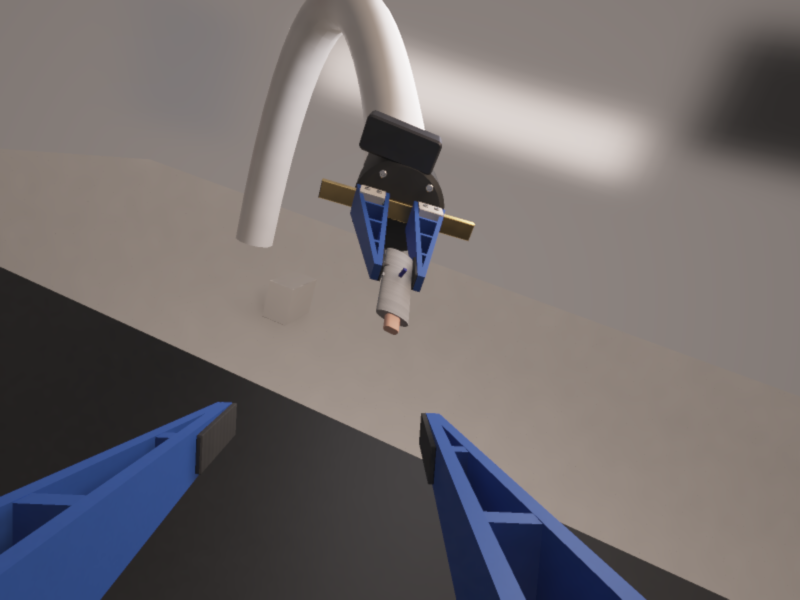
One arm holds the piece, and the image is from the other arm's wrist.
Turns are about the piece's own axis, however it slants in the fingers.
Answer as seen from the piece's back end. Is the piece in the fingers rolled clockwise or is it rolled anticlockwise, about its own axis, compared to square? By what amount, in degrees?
anticlockwise, 16°
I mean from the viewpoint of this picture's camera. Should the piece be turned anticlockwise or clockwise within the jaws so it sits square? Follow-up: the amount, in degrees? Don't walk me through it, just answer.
anticlockwise, 16°
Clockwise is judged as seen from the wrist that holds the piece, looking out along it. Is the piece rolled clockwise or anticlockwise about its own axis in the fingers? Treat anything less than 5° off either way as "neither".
anticlockwise
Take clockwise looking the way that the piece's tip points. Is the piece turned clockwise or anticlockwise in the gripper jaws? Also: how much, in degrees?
anticlockwise, 16°
